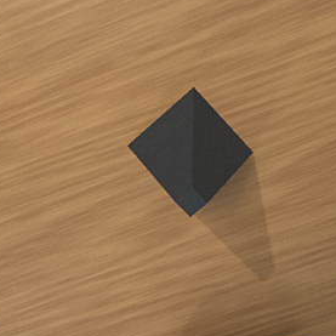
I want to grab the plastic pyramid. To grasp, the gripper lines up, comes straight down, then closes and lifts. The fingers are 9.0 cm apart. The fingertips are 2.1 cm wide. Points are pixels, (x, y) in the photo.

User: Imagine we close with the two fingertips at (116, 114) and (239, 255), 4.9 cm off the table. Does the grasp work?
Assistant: Yes
